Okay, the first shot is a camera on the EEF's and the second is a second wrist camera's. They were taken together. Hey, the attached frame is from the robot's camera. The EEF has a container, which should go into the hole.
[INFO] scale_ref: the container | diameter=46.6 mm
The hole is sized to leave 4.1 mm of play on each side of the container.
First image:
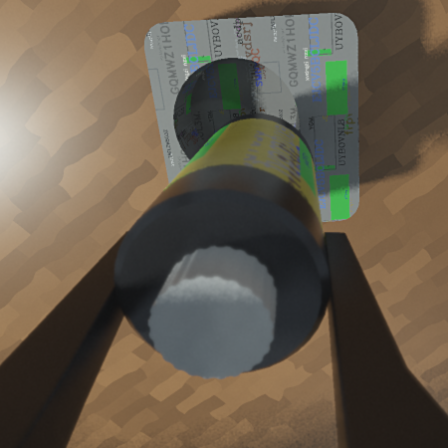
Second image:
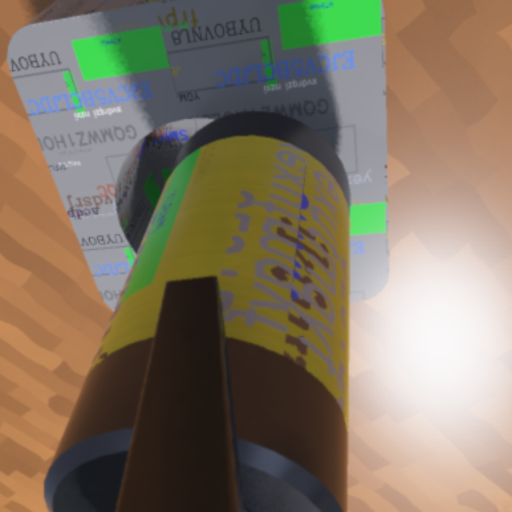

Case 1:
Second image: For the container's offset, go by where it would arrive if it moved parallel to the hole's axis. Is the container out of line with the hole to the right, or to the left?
right

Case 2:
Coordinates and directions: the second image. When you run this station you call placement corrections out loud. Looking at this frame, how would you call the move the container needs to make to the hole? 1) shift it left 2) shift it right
1

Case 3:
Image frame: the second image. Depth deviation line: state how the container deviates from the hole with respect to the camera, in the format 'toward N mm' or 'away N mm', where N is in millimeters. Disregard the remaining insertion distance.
toward 15.4 mm

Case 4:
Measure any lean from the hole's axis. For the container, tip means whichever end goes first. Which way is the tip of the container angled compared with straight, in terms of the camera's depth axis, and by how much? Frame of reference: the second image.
Toward the camera, 2°

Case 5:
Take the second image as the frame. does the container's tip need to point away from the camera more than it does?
yes
